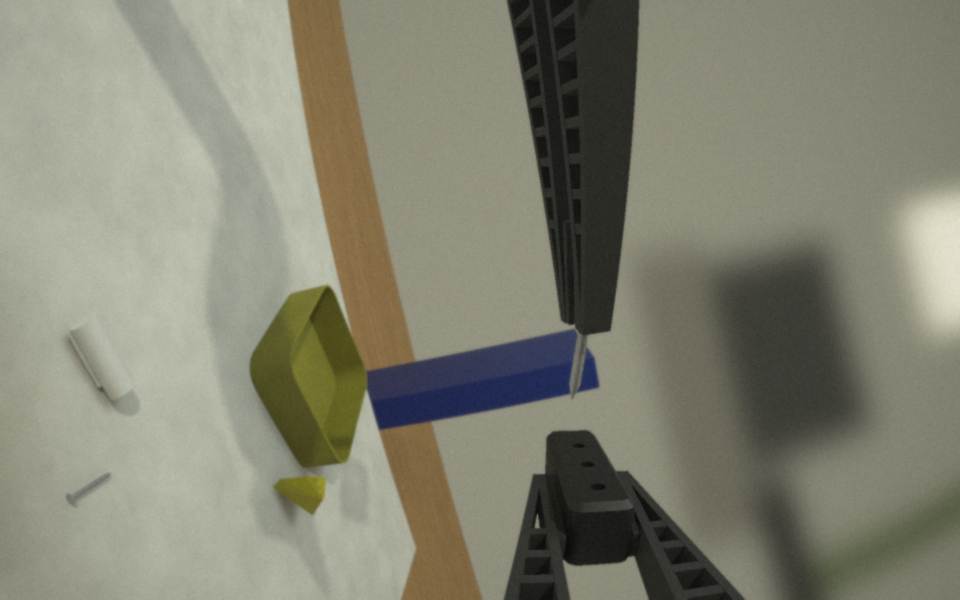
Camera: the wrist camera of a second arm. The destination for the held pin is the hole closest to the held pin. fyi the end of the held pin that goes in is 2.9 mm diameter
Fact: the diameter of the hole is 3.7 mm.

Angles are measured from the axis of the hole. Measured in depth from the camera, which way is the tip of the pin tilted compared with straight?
Away from the camera
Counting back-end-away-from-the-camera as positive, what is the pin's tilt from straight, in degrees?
-6 degrees
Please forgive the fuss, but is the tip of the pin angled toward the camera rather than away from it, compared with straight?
No
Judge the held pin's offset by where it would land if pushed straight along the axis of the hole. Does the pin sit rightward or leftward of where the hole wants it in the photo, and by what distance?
Leftward, 2.5 mm
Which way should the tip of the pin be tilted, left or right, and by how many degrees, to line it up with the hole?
Right, 8 degrees
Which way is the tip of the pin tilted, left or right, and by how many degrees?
Left, 8 degrees
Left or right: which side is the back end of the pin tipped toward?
Right
